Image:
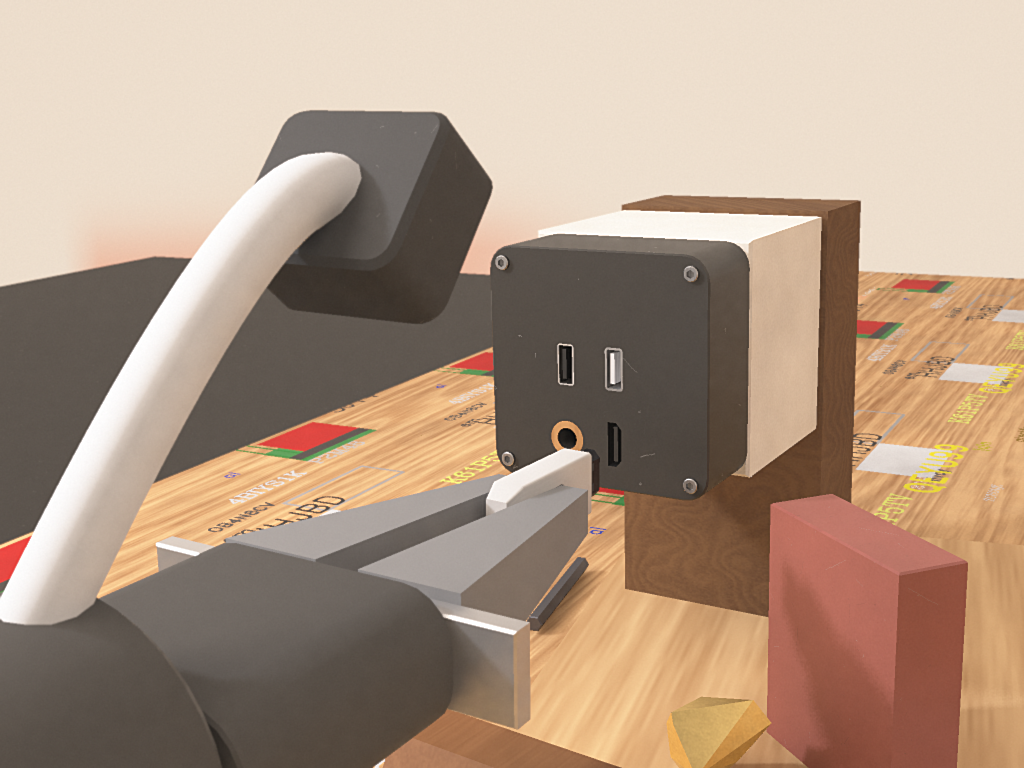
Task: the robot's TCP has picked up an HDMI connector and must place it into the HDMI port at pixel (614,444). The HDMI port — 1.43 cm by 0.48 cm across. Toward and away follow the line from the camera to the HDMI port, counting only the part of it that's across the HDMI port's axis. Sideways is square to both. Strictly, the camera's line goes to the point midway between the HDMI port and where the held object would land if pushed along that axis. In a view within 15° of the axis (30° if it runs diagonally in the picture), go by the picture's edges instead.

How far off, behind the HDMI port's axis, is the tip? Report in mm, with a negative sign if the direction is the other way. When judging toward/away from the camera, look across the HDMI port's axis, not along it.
-6.4

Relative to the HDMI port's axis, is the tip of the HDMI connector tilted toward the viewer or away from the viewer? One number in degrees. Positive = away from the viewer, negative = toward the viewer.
-2

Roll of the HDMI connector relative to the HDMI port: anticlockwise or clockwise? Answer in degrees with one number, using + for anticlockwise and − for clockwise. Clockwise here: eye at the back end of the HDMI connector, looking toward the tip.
-1

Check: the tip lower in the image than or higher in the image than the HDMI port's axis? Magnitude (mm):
lower, 4.0 mm

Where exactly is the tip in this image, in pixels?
[593, 472]

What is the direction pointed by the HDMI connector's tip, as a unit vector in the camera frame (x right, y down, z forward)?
[0.55, -0.21, 0.81]

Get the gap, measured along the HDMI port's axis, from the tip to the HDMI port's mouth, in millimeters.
28.4 mm

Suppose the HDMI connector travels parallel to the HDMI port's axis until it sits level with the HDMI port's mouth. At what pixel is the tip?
[636, 447]

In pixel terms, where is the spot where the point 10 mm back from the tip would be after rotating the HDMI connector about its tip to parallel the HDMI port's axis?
[577, 481]

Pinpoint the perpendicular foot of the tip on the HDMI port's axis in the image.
[570, 469]
